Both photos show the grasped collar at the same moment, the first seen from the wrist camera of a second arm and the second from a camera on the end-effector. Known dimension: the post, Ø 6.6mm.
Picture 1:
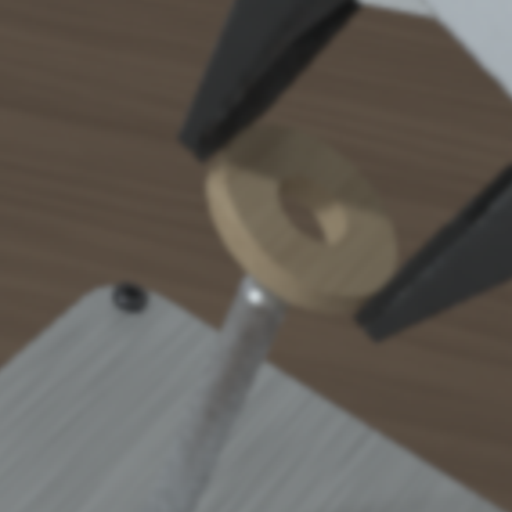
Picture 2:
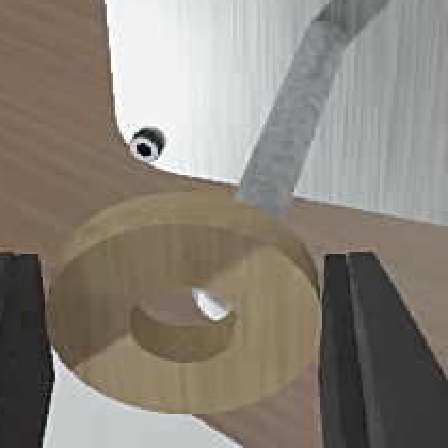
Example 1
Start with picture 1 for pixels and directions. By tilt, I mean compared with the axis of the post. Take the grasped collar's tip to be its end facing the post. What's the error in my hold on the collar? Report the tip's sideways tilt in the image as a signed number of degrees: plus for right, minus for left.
-16°
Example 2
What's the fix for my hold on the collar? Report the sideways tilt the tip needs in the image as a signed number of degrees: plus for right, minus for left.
16°
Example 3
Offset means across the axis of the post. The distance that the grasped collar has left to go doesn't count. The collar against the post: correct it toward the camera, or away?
toward the camera
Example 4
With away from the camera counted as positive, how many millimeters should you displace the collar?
-7.0 mm
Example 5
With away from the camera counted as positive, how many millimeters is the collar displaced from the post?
7.0 mm
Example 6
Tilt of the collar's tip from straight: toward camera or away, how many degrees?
Away, 4°
